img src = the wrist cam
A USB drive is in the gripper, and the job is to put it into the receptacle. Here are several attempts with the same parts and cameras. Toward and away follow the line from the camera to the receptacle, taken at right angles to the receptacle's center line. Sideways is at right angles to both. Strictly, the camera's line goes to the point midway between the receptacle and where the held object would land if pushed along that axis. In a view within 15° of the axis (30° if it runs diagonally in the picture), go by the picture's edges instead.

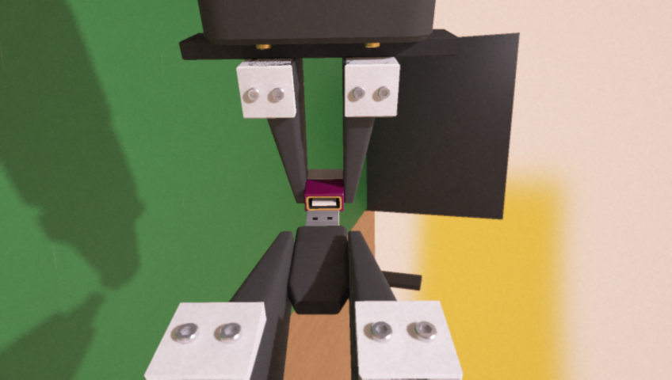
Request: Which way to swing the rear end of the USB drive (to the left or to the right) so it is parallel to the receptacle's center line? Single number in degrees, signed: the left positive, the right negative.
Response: 0
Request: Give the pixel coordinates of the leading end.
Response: (323, 215)
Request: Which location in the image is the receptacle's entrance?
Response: (324, 203)
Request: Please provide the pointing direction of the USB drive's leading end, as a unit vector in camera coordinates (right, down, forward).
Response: [0.00, -0.48, 0.88]

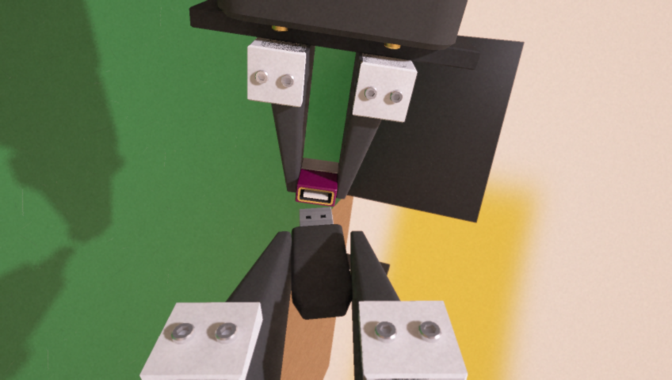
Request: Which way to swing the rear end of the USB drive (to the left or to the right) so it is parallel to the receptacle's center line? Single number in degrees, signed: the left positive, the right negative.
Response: 8
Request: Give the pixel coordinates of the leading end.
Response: (315, 212)
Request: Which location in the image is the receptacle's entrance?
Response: (315, 196)
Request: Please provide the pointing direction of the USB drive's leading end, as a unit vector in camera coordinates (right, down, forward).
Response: [-0.10, -0.54, 0.84]

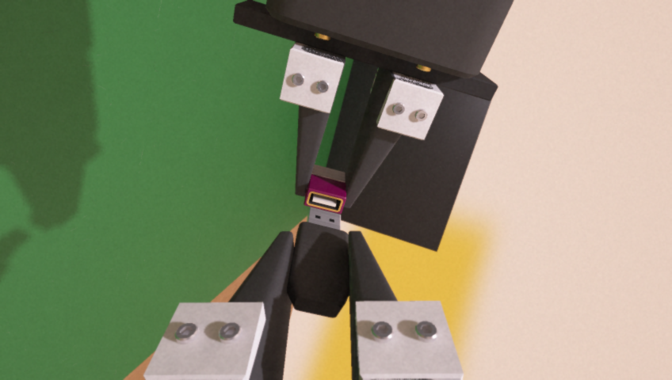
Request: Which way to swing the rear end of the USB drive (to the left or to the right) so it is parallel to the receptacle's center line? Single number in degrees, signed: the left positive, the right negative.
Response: 0
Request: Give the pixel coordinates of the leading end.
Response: (323, 215)
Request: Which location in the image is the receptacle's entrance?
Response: (324, 201)
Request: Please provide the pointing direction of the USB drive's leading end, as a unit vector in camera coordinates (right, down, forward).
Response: [0.01, -0.48, 0.88]

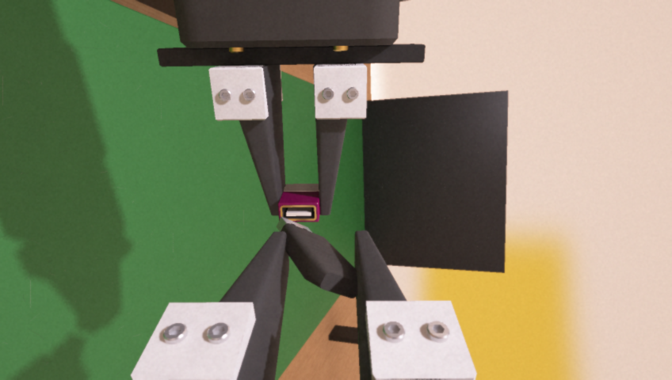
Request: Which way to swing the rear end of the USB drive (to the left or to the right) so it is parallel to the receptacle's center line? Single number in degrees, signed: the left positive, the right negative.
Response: 22
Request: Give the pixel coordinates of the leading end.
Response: (292, 227)
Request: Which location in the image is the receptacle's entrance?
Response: (298, 213)
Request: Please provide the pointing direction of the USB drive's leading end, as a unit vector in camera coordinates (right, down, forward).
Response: [-0.39, -0.25, 0.88]

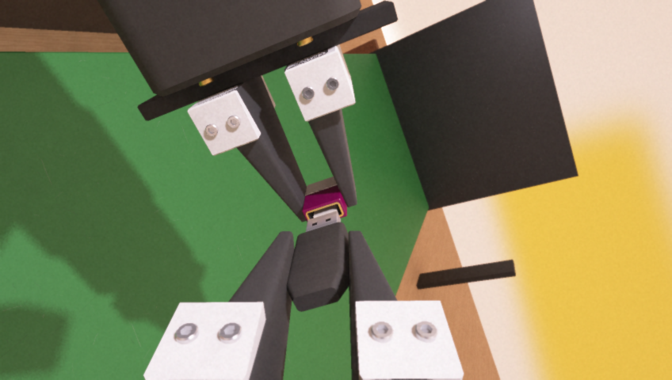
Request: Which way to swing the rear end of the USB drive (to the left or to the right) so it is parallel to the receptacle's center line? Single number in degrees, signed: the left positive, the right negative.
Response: -1
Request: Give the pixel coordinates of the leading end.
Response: (324, 220)
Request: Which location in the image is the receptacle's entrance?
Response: (324, 213)
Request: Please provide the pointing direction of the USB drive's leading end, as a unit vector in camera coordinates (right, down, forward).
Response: [0.02, -0.39, 0.92]

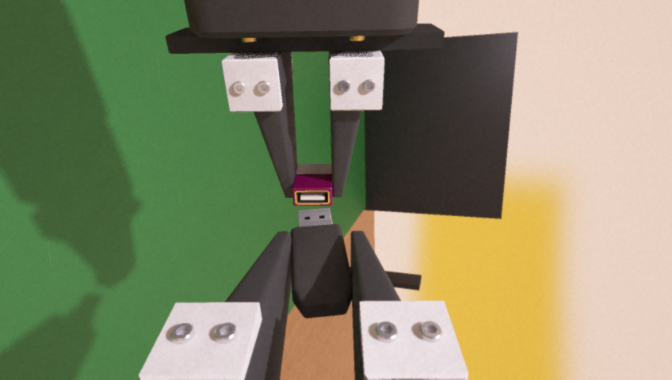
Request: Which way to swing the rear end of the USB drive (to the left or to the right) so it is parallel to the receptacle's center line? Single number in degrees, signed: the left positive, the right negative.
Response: 7
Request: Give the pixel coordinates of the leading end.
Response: (313, 213)
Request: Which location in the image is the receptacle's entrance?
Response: (312, 197)
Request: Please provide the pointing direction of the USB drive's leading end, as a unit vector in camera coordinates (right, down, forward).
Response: [-0.12, -0.51, 0.85]

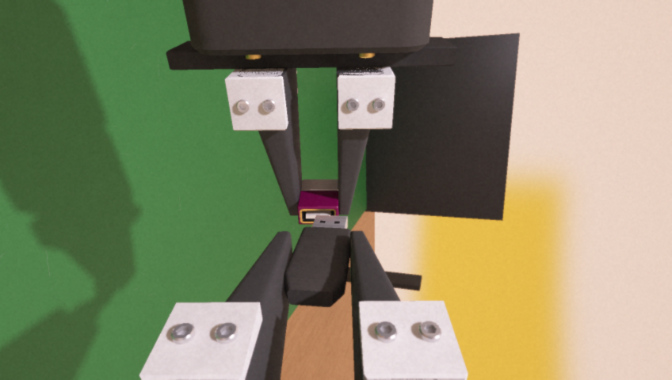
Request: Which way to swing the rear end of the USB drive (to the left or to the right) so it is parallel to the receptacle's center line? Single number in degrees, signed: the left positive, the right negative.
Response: -7
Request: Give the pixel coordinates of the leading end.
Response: (331, 220)
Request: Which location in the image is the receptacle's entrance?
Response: (318, 216)
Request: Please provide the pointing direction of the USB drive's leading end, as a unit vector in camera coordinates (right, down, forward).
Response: [0.12, -0.37, 0.92]

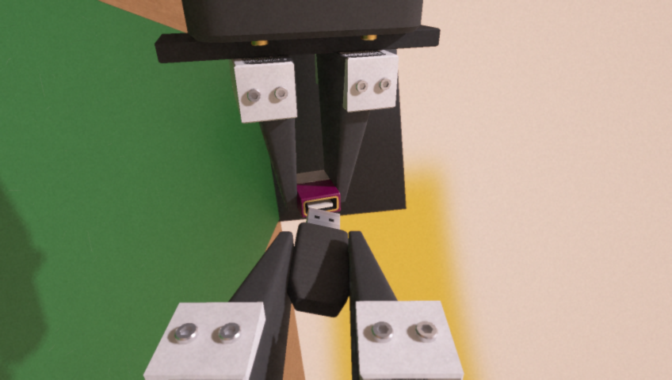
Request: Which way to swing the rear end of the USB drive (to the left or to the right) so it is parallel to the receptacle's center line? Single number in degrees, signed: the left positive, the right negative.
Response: -17
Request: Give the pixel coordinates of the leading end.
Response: (323, 215)
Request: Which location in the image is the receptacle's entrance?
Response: (321, 205)
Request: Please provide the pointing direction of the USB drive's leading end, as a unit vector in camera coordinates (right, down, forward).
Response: [0.00, -0.48, 0.88]
